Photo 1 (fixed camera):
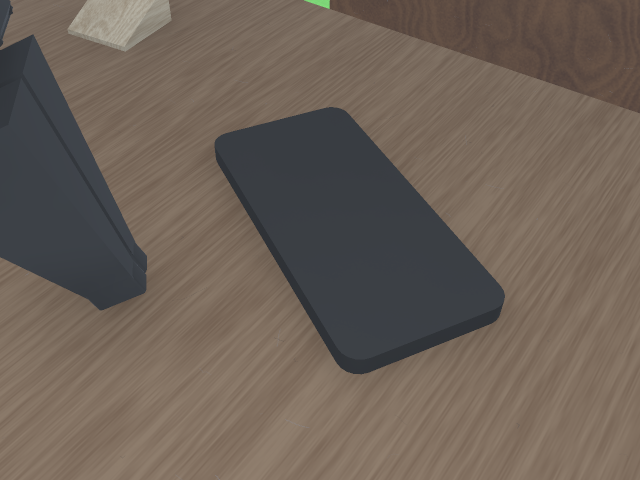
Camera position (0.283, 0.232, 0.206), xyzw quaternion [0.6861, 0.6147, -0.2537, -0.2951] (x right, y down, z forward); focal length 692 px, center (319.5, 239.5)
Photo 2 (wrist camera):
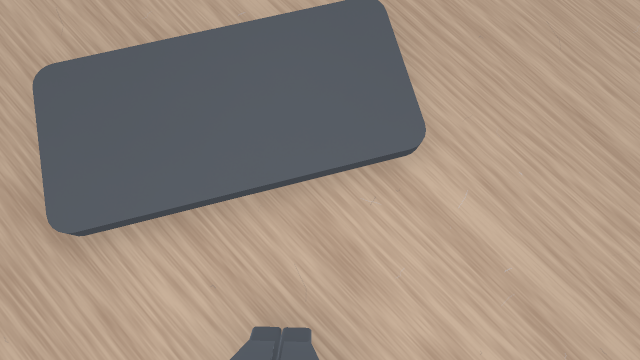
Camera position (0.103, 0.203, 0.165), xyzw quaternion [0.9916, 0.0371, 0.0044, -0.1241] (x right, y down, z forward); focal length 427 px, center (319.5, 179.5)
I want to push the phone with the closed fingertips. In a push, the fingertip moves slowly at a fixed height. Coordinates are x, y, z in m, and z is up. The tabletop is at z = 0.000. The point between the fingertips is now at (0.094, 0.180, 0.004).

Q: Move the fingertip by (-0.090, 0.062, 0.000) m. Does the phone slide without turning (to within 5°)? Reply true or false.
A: false

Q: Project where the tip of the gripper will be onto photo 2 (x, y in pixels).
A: (64, 165)

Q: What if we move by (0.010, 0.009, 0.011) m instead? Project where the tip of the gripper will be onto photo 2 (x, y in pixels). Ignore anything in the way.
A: (311, 330)

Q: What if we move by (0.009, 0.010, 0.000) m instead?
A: (308, 326)
